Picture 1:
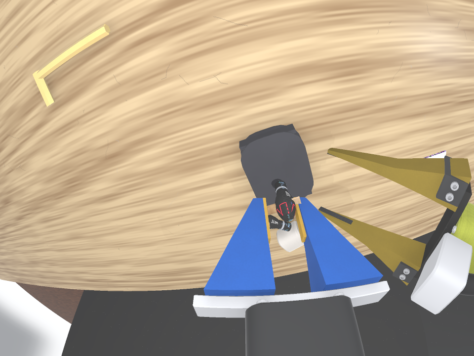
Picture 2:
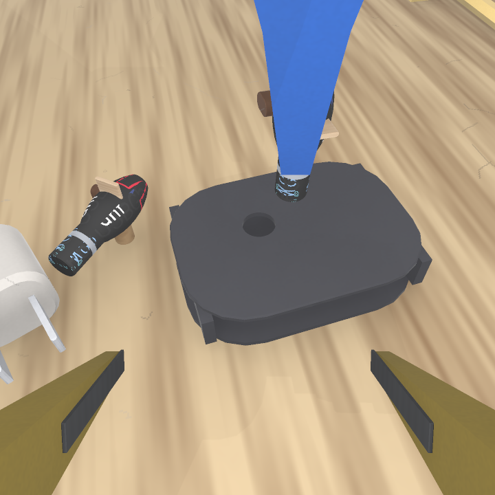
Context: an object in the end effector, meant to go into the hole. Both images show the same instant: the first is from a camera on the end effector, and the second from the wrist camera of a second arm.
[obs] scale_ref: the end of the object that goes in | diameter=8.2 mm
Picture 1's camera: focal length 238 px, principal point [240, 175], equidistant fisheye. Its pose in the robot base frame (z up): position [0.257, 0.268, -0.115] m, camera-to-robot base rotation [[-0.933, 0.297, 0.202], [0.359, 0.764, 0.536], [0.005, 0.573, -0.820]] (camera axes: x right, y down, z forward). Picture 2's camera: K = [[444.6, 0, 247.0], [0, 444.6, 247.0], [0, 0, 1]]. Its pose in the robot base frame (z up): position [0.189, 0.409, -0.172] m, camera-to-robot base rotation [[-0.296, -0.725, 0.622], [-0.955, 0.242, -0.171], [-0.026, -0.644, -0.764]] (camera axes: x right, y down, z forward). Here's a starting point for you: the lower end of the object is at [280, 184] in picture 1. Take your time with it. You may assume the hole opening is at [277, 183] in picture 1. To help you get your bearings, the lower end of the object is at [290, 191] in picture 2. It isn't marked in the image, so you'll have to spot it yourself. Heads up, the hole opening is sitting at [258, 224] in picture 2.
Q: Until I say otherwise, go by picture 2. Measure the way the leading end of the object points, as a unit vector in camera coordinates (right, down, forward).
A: [-0.03, 0.64, 0.77]
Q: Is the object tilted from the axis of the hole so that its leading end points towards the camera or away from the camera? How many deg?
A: 0.0°
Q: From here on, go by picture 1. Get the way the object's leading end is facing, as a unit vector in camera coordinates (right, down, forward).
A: [0.00, -0.52, 0.85]
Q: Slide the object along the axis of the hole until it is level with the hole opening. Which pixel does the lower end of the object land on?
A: [277, 175]
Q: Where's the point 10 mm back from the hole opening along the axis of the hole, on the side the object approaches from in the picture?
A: [278, 191]
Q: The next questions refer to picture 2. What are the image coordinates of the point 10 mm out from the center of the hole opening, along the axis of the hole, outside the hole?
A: [258, 198]
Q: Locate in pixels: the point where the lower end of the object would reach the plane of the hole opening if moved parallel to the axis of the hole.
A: [288, 224]
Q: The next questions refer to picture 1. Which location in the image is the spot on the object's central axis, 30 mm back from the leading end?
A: [286, 211]
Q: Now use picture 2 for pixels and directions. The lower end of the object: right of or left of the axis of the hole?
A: Right
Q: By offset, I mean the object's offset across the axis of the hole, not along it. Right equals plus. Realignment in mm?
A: -8 mm
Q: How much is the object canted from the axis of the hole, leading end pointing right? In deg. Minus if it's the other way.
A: -3.4
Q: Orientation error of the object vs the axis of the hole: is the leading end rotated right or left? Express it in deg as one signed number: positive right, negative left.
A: -3.4
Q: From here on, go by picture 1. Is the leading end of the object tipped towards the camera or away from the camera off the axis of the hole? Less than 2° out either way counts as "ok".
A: Away
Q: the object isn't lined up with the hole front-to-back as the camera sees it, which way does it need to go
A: back, away from the camera
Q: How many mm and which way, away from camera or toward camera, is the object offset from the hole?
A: 8 mm toward the camera.
